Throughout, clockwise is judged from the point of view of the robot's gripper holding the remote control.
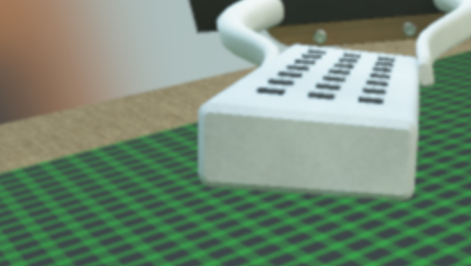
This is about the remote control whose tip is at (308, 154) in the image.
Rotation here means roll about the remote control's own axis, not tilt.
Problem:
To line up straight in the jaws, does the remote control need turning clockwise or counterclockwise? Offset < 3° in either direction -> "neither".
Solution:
clockwise

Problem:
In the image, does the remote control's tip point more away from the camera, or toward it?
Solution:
toward
